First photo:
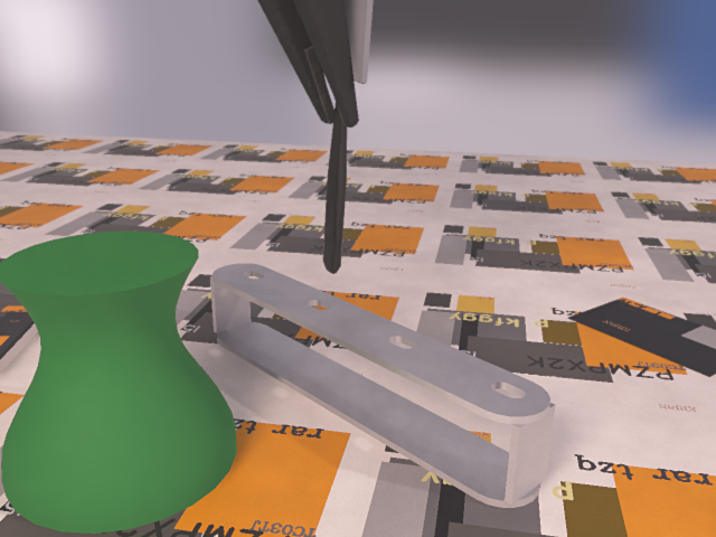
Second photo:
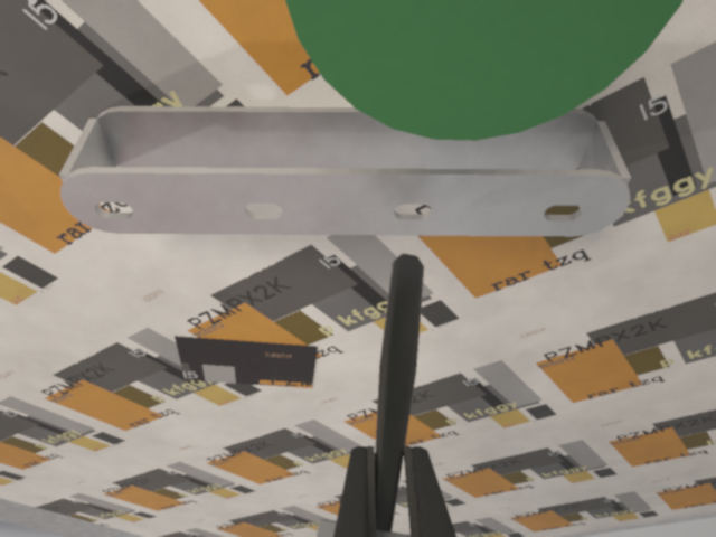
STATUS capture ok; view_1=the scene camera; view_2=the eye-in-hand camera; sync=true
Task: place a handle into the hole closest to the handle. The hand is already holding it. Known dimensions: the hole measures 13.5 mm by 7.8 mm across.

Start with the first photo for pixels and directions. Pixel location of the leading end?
(331,270)
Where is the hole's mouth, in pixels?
(319,304)
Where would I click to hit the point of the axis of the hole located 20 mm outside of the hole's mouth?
(319,264)
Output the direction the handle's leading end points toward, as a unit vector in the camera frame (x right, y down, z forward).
[-0.07, 0.89, 0.45]
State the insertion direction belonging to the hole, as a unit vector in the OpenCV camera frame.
[-0.01, 0.94, 0.35]
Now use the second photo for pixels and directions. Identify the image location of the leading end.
(409,257)
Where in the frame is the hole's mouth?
(412,212)
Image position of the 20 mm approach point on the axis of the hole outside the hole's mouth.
(416,254)
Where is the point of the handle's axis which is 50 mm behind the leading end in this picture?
(396,384)
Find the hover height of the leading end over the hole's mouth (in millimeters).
16.1 mm
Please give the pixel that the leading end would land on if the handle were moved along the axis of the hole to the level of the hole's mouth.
(406,223)
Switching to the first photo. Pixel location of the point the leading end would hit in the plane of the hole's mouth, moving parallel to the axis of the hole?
(331,302)
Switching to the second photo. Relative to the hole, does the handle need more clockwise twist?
No.
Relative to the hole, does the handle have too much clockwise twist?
Yes.
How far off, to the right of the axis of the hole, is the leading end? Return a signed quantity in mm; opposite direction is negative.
-2.4
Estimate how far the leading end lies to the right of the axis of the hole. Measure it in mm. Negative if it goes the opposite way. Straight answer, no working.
-2.4
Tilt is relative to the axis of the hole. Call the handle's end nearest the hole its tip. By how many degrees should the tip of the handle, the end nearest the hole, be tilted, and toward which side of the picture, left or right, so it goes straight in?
7° to the left
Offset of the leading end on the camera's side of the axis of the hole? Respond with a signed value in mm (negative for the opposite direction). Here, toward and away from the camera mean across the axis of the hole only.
-5.7
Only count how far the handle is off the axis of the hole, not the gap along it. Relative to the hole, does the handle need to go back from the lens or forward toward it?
Forward toward the lens, 5.7 mm.
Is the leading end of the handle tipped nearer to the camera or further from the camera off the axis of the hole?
further
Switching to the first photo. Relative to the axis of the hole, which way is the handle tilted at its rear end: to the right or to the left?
right
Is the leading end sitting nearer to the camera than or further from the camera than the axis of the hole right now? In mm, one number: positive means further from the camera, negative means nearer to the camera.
+2.6
